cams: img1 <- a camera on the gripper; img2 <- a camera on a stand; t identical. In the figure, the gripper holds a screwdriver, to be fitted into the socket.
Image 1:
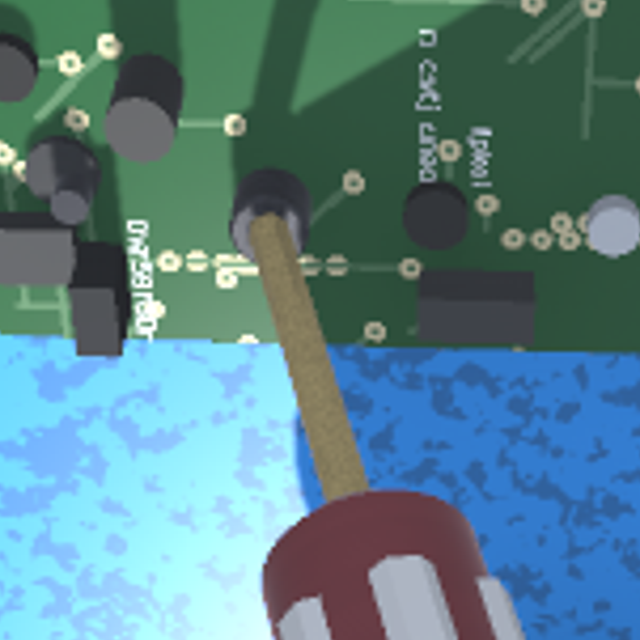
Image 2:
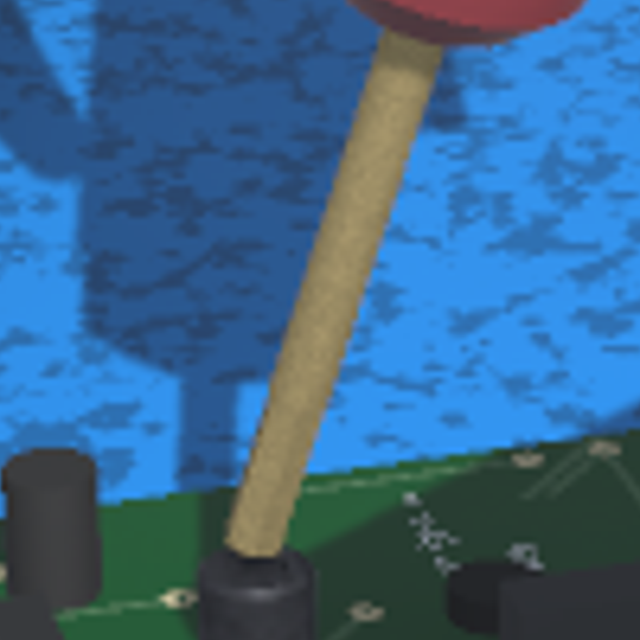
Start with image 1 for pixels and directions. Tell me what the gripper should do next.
Tilt the screwdriver's rear end 16° left and 7° closer to the camera, pivoting on its tip. Twist it 12° counterclockwise, as seen from its rear end. Move the screwdriver 1.0 mm farther from the camera. Then slide it straight in.
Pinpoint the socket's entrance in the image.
x=268, y=234
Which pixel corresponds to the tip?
x=267, y=227
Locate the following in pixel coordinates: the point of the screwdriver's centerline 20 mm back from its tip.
x=317, y=394
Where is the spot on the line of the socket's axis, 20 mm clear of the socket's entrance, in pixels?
x=248, y=367
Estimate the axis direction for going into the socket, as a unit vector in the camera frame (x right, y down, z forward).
[-0.03, -0.69, 0.72]
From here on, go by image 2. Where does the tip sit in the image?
x=250, y=543
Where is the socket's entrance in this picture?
x=255, y=565
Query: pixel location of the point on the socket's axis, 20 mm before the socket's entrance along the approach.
x=244, y=236
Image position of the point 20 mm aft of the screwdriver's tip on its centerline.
x=347, y=243
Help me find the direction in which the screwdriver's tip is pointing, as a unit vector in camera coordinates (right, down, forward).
[-0.26, 0.85, 0.46]
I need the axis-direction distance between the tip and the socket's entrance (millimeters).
0.8
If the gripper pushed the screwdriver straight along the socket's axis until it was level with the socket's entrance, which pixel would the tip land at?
x=251, y=557
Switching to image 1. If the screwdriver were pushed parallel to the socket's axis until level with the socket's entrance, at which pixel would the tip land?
x=268, y=222
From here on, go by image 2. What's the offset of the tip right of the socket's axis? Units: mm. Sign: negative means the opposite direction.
-0.2
